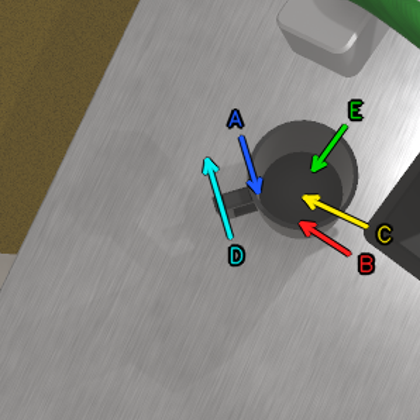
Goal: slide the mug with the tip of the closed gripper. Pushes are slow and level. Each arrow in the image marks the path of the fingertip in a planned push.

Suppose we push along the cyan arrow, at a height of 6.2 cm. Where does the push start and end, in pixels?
From (230, 237) to (207, 160)

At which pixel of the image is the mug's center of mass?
(294, 188)

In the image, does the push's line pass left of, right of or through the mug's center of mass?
Left of it

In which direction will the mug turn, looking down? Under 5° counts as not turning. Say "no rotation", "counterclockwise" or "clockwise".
clockwise
